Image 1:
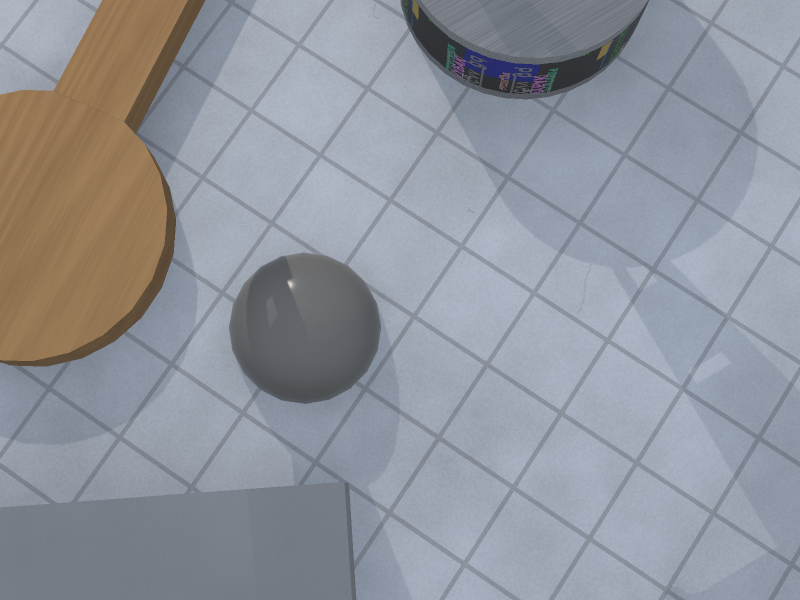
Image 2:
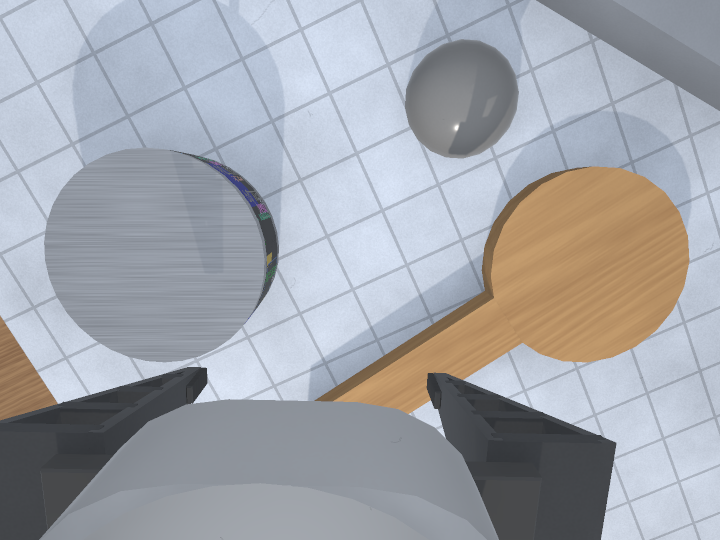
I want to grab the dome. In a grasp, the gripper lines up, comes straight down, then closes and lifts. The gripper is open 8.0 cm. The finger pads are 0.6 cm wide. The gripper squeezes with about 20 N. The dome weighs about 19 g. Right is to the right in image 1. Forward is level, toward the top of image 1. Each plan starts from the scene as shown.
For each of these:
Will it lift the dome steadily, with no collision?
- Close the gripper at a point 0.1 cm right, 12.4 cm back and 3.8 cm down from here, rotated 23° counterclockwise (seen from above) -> No
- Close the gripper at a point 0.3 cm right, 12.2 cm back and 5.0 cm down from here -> Yes
